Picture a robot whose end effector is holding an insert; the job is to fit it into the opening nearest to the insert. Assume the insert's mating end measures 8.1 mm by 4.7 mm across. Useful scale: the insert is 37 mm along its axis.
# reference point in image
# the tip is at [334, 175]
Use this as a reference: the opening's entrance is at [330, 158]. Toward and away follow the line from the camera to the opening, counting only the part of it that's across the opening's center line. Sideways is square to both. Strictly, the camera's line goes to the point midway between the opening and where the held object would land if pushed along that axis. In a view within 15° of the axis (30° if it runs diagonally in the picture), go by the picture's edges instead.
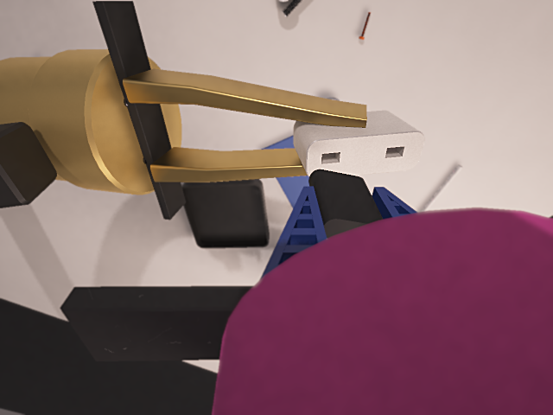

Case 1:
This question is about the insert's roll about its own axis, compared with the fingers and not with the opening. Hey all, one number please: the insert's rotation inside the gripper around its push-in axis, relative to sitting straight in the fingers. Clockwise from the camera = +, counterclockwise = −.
11°
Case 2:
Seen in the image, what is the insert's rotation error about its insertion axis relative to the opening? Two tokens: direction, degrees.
clockwise 14
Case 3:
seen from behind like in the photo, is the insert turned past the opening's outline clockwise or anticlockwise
clockwise
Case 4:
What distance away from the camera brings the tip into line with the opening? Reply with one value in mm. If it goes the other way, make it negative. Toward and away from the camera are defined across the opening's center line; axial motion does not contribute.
-1.3
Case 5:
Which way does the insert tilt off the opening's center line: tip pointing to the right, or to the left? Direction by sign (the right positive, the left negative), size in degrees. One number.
+6
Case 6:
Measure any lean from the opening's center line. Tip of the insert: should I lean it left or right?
Left.
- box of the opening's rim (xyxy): [321, 152, 340, 164]
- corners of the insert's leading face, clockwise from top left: [328, 170], [342, 173], [339, 180], [326, 177]
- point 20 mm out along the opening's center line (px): [345, 180]
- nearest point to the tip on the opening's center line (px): [338, 169]
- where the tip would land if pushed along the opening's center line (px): [326, 163]
